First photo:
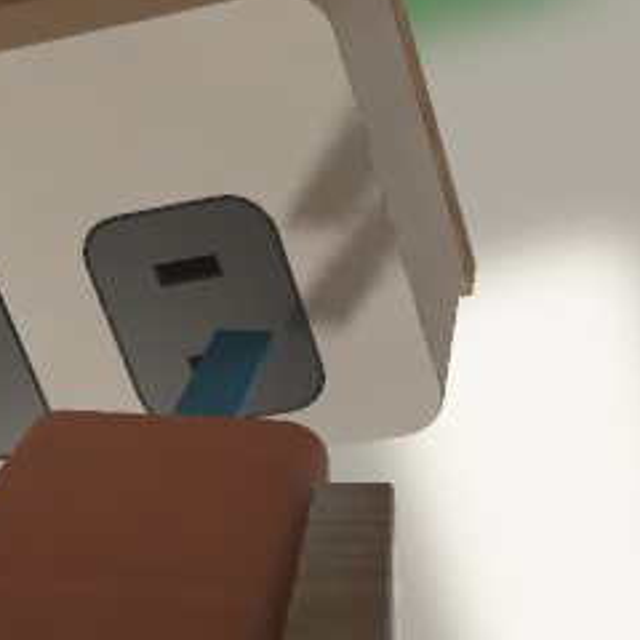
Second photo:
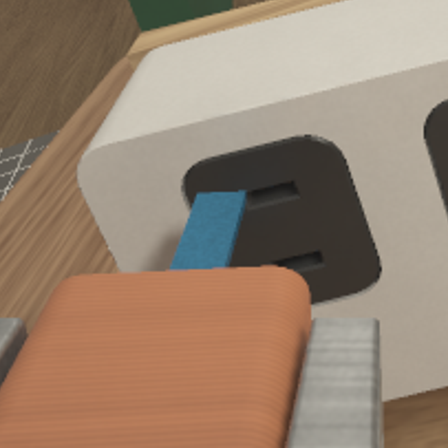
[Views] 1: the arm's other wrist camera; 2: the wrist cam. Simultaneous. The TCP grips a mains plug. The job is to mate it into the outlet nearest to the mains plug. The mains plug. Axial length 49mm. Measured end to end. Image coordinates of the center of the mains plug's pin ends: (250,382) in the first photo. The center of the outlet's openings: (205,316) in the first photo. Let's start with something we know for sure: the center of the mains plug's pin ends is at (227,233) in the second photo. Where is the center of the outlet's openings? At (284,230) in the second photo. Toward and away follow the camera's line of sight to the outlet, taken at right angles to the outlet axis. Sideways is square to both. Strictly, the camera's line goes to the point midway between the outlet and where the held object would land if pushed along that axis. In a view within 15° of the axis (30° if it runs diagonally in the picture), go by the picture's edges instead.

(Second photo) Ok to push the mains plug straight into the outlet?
Not yet. Turn the mains plug 13.7° counterclockwise, as seen from its back end. Shift the mains plug 7.6 mm right and 2.5 mm farther from the camera. Then slide it straight in.
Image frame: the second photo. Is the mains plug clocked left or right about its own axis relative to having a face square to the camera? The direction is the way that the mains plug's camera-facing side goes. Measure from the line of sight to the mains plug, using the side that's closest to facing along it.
Left
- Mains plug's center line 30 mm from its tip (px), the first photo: (143,624)
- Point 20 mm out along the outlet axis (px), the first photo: (135,440)
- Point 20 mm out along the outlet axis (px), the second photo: (262,345)
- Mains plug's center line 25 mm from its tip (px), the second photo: (179,398)
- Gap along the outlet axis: 5.5 mm
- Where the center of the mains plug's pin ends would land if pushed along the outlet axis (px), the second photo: (234,207)
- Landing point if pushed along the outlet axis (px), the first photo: (264,351)
